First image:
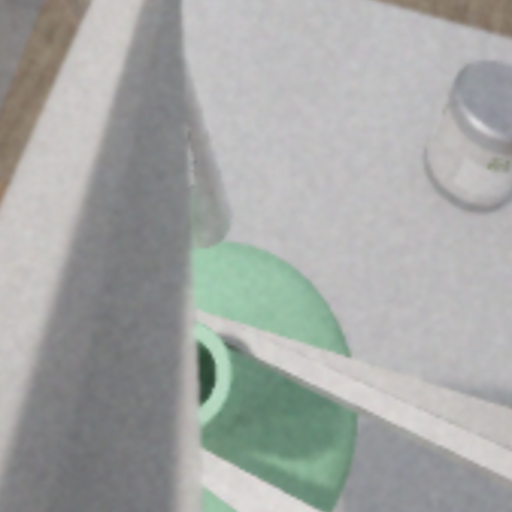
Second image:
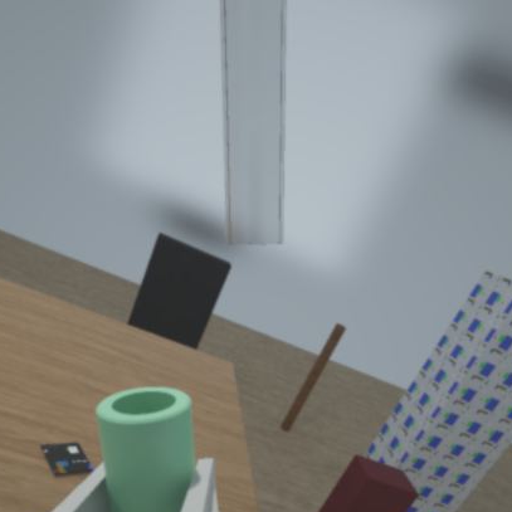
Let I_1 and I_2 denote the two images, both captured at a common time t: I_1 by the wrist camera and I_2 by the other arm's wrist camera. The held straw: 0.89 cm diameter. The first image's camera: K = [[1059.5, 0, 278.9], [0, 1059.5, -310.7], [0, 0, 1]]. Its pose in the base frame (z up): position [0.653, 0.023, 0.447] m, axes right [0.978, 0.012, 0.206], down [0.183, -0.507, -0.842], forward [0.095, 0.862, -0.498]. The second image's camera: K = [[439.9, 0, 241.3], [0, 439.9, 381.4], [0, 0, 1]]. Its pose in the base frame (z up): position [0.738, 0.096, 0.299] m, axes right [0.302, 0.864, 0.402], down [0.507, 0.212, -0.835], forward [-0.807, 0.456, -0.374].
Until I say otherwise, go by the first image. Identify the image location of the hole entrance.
[184, 374]

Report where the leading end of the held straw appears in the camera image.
[204, 217]

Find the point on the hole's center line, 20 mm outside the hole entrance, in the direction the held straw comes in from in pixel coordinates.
[170, 361]

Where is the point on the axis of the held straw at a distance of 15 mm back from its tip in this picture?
[195, 193]

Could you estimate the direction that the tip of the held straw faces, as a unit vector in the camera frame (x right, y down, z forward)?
[0.03, 0.62, 0.78]

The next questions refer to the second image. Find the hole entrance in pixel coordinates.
[144, 402]

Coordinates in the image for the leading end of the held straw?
[254, 243]

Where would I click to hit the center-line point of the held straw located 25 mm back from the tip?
[253, 54]

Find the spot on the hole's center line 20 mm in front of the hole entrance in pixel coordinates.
[131, 282]

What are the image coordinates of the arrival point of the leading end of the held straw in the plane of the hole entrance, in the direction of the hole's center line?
[256, 393]

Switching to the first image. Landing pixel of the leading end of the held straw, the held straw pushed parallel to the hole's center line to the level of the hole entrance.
[217, 248]

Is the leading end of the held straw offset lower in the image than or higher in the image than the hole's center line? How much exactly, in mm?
higher, 19 mm

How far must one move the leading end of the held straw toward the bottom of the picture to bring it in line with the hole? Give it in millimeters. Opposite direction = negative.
19

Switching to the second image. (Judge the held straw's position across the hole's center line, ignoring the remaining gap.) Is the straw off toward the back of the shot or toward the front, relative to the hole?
Toward the back
